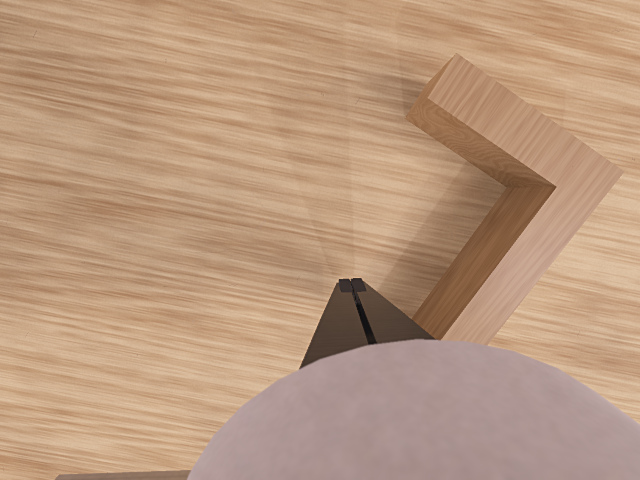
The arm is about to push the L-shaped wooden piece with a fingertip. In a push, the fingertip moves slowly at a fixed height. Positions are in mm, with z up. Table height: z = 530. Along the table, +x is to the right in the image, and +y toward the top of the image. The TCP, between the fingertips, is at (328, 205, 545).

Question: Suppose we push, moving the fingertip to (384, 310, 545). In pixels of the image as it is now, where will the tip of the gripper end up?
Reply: (490, 58)

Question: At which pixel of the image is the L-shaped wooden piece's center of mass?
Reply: (477, 245)

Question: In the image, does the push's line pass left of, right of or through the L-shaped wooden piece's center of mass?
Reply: Left of it

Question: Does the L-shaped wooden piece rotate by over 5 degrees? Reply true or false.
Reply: true

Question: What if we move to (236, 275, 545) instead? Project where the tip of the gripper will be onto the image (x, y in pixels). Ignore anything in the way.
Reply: (146, 146)
